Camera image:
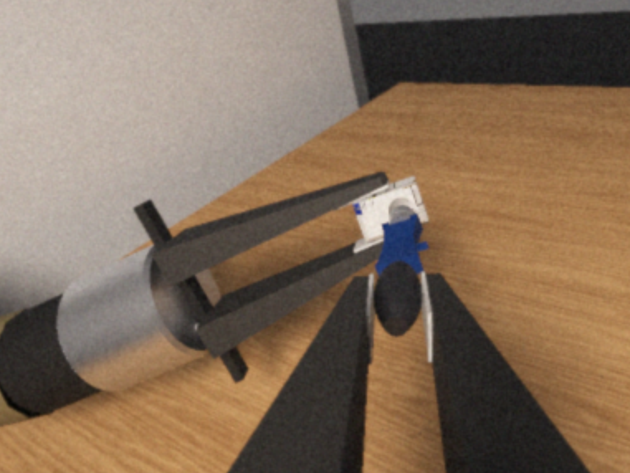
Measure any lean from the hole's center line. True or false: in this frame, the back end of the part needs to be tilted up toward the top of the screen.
True
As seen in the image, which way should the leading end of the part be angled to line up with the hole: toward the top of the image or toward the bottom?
bottom
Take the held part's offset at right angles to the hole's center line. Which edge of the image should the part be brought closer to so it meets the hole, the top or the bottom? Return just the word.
bottom
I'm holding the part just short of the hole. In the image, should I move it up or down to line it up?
down
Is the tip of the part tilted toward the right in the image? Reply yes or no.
yes
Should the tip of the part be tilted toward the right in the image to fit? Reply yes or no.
no
